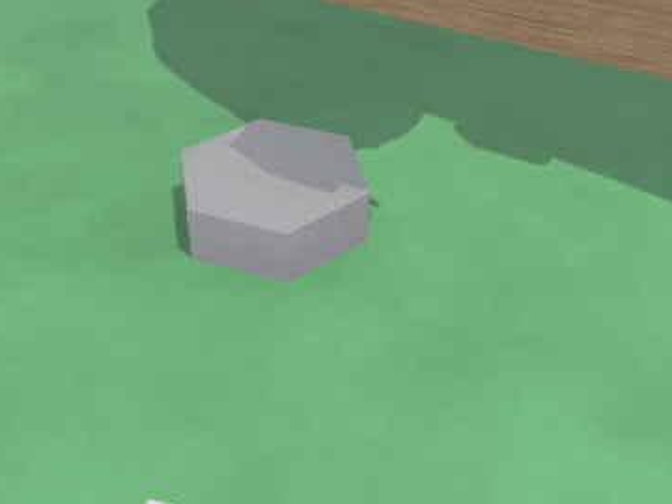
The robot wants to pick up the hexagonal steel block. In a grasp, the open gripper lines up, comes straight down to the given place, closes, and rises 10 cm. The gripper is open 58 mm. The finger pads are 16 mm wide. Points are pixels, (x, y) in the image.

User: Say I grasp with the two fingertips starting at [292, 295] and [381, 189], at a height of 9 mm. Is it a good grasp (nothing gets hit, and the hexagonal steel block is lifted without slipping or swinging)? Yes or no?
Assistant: No
